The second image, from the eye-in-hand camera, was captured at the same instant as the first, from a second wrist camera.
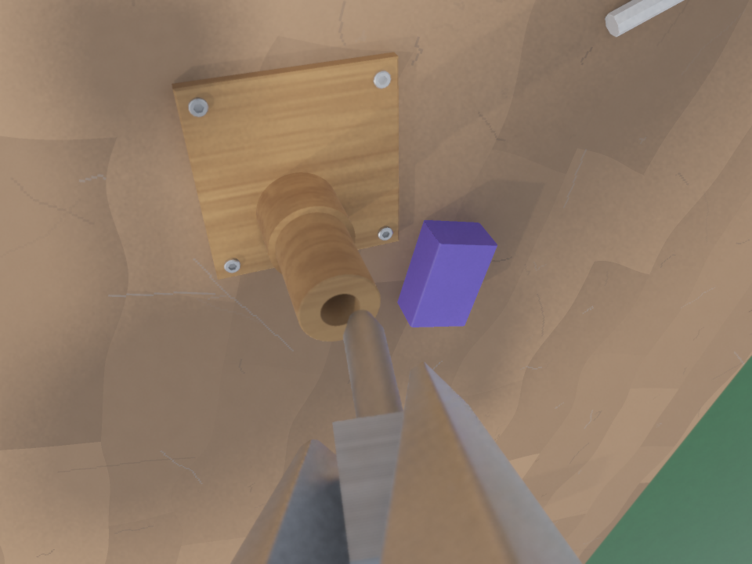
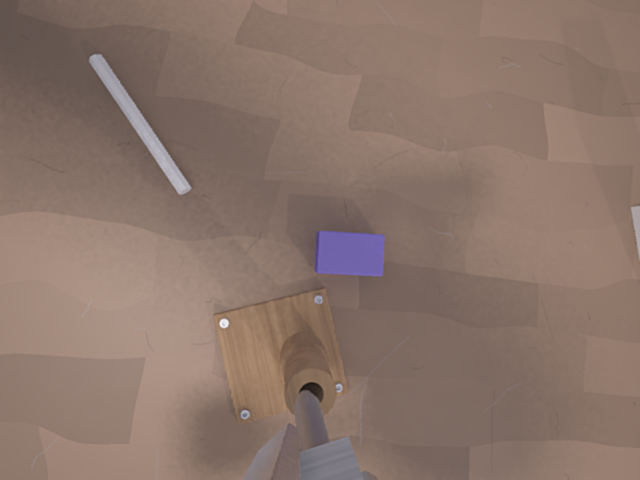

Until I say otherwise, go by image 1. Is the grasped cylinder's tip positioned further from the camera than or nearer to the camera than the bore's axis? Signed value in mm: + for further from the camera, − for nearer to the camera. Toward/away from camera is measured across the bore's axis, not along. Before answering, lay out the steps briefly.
Image 1: tip at (360, 318), bore at (340, 310)
Image 2: tip at (304, 396), bore at (311, 394)
Let g be the gap along the axis, d the offset away from image 1's camera, and s the offset to the right in image 1
s ≈ 3.8 mm
In image 1 it looks 3.8 mm out along the axis: 0.68 g + 0.73 d - 0.01 s = 3.8
In image 2 it looks -2.6 mm across the axis (right is positive): 0.96 d - 0.27 s = -2.6
Solving: g = 7.4 mm, d = -1.6 mm
Answer: -1.6
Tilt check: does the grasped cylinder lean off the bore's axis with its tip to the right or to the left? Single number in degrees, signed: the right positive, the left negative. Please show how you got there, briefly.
Tip at (360, 318)
30 mm back along its center line: (379, 414)
If it were straight, that would be at (401, 408)
The difference has a component of 22.4 px to the left
At about 4.73 px/mm, that's 22.4 / 4.73 = 4.7 mm
Its rear end leans asin(4.7 / 30) = 9° that way, so its tip points to the right
Answer: 9
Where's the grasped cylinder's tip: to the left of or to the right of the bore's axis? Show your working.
Tip at (360, 318), bore at (340, 310)
Gap along the axis ≈ 7.4 mm
Pushed straight in, it lands at (352, 299)
Its miss has a component of 14.9 px to the right
Scale that way ≈ 3.9 px/mm
Offset = 14.9 / 3.9 = 3.8 mm
Answer: Right
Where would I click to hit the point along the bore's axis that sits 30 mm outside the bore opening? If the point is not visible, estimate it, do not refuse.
(376, 395)
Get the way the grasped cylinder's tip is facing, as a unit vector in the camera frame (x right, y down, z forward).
[-0.15, -0.63, 0.76]
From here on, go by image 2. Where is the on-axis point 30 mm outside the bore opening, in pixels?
(319, 435)
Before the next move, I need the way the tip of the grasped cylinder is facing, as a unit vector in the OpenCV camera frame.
[-0.17, -0.14, 0.98]
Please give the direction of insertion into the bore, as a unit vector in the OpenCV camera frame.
[-0.12, 0.02, 0.99]
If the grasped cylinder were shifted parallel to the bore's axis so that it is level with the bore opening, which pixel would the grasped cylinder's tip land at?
(303, 388)
